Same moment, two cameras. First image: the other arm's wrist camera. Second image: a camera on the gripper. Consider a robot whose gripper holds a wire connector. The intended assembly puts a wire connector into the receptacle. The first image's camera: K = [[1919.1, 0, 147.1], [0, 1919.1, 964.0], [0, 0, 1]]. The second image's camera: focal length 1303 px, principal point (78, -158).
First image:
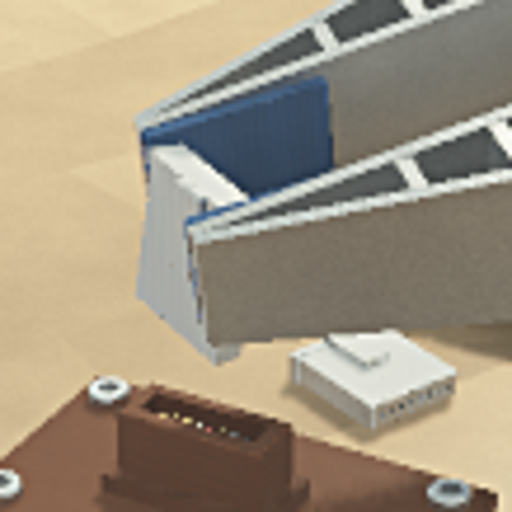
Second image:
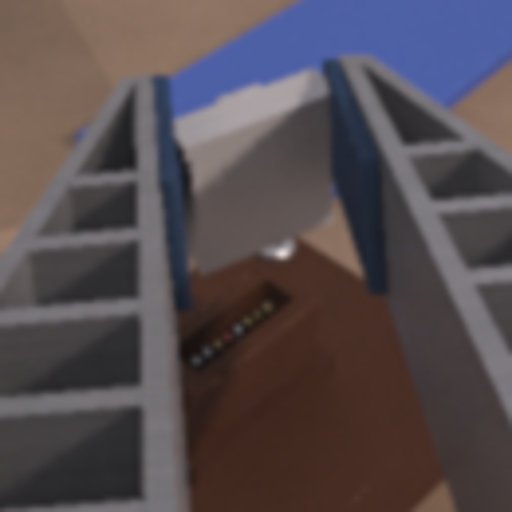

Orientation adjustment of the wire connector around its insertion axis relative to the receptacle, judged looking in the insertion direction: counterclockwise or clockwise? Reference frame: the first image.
counterclockwise

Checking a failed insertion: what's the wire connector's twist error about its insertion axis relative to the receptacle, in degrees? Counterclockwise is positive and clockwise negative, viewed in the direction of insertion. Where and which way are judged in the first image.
-21°

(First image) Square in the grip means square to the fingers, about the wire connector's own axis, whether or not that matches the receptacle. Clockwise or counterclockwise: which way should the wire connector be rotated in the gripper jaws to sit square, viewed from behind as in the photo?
Clockwise

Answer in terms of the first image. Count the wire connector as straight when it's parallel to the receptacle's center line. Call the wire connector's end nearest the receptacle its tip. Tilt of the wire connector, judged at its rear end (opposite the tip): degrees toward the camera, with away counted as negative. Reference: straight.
5°

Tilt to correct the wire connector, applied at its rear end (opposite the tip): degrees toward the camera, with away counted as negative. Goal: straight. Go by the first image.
-5°

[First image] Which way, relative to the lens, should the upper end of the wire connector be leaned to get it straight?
Away from the lens

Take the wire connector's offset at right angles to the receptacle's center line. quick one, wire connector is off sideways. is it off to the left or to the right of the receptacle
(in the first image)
to the left

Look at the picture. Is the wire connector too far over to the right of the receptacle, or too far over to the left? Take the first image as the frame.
left

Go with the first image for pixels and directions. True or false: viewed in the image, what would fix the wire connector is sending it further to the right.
True

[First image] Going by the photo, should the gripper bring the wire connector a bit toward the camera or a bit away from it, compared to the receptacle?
A bit toward the camera, 2.4 mm.

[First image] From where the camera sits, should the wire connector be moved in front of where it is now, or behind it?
in front

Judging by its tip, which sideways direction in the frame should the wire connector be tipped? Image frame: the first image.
Right

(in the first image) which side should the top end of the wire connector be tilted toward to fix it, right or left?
left

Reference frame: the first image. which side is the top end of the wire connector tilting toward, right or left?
right
